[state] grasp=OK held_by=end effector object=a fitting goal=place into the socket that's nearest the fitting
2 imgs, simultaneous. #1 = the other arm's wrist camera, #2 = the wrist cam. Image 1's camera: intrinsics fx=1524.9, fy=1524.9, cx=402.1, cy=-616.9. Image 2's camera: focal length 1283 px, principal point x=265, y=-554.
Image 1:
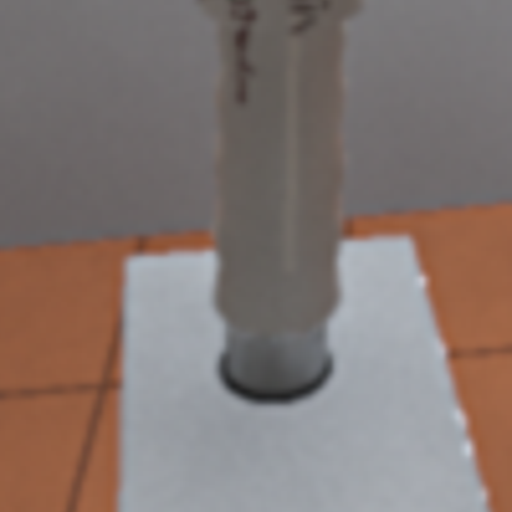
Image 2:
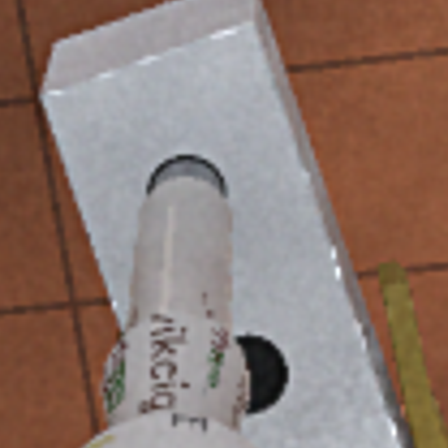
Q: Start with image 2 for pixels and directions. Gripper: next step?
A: It's lined up and straight, so guide it straight in.
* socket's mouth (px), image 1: x=275, y=364
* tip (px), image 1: x=276, y=362
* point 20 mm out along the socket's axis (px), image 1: x=279, y=159
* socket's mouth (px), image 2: x=186, y=195
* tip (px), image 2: x=186, y=194
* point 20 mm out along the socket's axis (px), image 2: x=181, y=292
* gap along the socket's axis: 0.2 mm
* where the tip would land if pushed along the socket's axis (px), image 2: x=186, y=193
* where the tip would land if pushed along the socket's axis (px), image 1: x=276, y=363
